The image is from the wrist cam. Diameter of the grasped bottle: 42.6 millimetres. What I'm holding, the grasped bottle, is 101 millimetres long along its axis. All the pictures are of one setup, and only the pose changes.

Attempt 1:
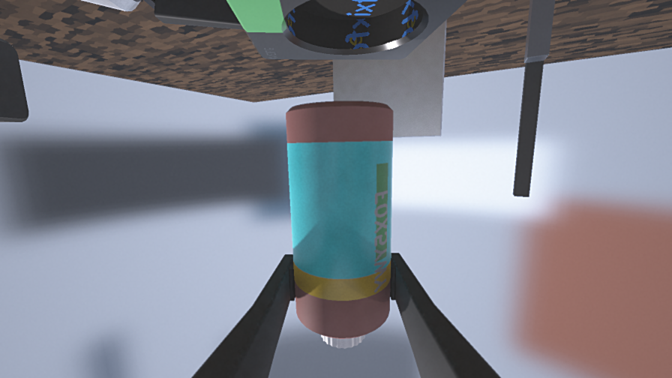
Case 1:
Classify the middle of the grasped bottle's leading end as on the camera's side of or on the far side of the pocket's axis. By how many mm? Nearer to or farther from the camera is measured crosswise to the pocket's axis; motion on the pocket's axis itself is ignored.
camera's side, 3.5 mm

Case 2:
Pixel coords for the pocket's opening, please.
(353, 31)

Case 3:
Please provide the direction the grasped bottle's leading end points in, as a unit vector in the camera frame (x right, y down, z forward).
[-0.02, -0.98, -0.18]

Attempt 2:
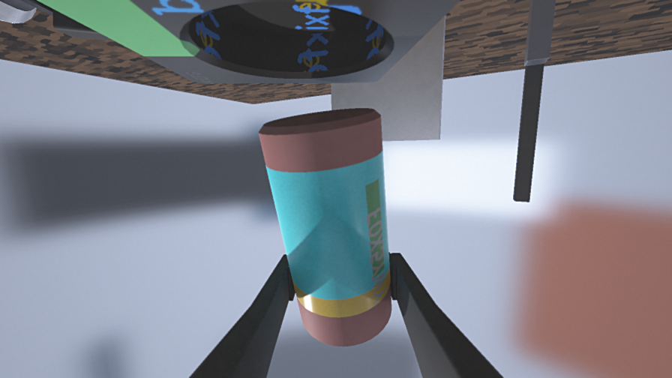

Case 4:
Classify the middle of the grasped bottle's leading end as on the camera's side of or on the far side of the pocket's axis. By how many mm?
far side, 14.4 mm

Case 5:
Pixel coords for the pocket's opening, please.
(293, 54)

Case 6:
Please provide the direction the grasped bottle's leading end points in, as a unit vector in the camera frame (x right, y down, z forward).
[-0.12, -0.92, -0.37]

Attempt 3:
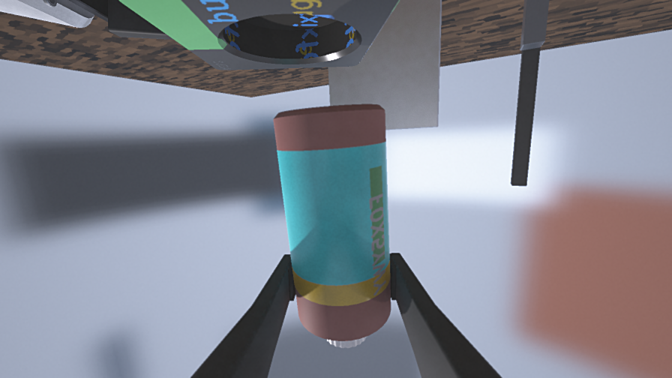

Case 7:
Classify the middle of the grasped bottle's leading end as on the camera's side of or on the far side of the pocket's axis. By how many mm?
camera's side, 11.1 mm

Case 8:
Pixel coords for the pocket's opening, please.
(292, 45)

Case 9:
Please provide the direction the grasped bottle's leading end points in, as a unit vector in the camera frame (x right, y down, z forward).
[-0.08, -0.97, -0.24]

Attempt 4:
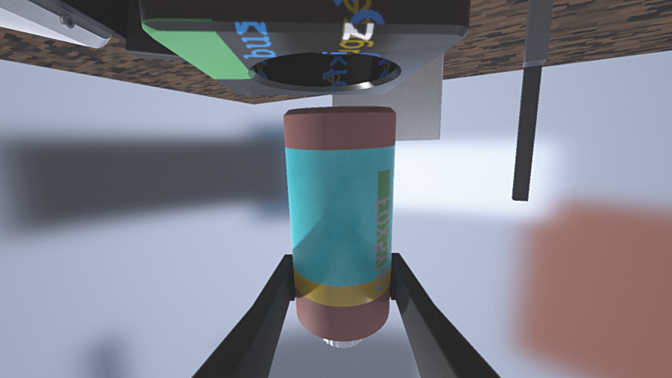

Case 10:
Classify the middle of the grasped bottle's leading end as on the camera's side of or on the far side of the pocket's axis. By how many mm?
camera's side, 0.7 mm

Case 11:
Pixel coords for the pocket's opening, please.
(325, 77)

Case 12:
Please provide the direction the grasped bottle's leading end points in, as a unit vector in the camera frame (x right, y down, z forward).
[-0.02, -0.97, -0.25]

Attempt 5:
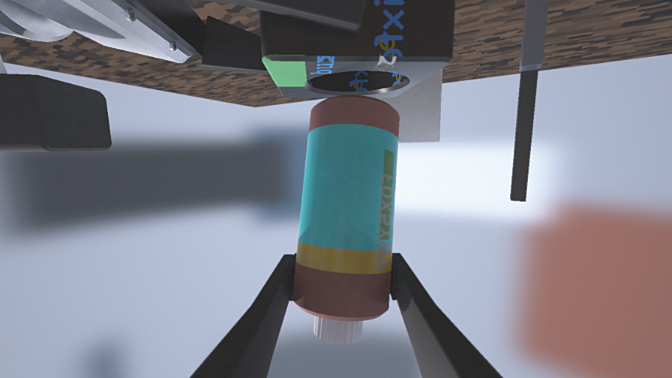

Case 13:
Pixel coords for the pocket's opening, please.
(356, 85)

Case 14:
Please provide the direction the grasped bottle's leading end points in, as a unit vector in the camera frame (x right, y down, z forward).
[0.08, -0.99, 0.12]
